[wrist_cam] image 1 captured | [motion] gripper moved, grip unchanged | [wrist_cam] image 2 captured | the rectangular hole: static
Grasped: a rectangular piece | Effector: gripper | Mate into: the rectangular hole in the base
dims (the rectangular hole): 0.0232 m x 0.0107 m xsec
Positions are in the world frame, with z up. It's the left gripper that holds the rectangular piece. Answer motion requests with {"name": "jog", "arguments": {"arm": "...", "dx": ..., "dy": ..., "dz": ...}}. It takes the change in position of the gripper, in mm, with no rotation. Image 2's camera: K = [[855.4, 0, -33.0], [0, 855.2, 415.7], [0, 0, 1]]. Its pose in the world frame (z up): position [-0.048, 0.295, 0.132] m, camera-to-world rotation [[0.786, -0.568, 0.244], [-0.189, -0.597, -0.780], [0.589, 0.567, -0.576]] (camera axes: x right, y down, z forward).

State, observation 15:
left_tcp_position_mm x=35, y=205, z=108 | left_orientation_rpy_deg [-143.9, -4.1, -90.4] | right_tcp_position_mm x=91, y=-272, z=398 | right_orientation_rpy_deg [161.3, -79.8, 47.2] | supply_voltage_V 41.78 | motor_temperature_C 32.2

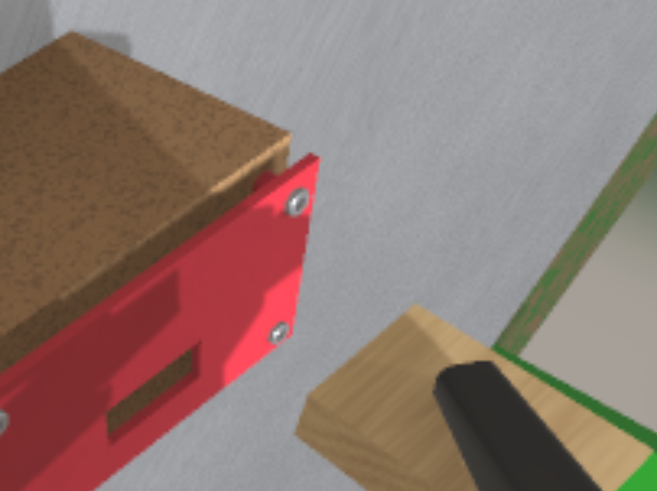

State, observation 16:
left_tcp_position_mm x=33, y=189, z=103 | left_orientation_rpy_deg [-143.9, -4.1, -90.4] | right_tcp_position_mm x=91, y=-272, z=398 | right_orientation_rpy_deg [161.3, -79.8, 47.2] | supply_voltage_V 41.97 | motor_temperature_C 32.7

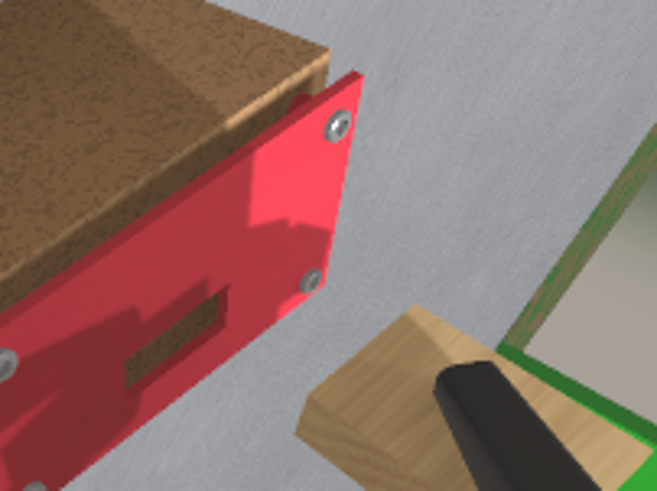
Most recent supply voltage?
41.97 V
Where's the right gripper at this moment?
x=91, y=-272, z=398
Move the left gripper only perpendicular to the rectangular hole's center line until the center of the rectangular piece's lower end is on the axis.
{"name": "jog", "arguments": {"arm": "left", "dx": -9, "dy": -7, "dz": 0}}
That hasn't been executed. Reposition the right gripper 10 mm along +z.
{"name": "jog", "arguments": {"arm": "right", "dx": 0, "dy": 0, "dz": 10}}
